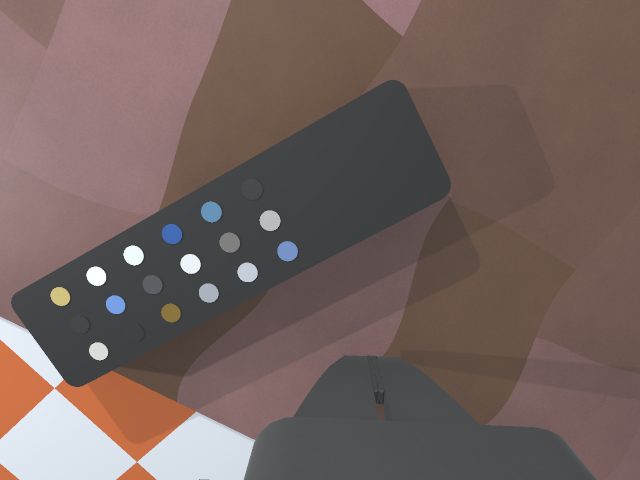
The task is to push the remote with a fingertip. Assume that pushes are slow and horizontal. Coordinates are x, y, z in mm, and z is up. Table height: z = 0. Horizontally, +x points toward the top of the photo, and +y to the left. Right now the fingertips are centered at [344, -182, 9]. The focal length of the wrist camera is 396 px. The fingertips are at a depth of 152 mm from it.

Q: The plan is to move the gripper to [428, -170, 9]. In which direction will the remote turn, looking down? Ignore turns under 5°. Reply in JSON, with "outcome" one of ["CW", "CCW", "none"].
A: {"outcome": "CCW"}

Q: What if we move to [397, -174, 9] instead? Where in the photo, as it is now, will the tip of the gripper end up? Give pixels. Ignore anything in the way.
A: [352, 222]

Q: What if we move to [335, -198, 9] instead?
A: [411, 383]

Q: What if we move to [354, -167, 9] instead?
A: [332, 336]
